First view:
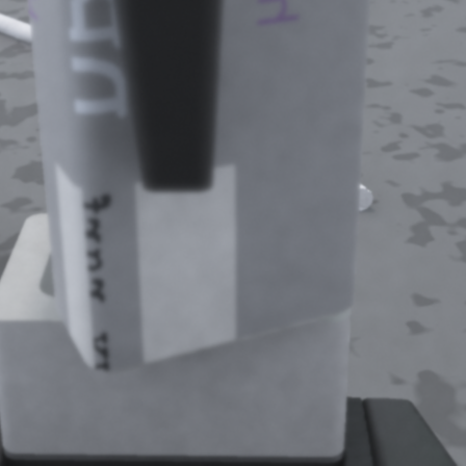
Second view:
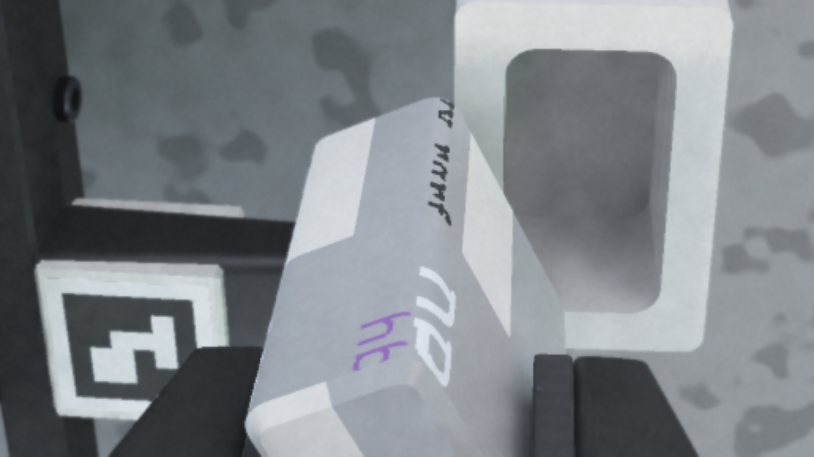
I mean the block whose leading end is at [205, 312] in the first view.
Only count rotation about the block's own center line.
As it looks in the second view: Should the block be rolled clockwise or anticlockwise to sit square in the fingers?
clockwise
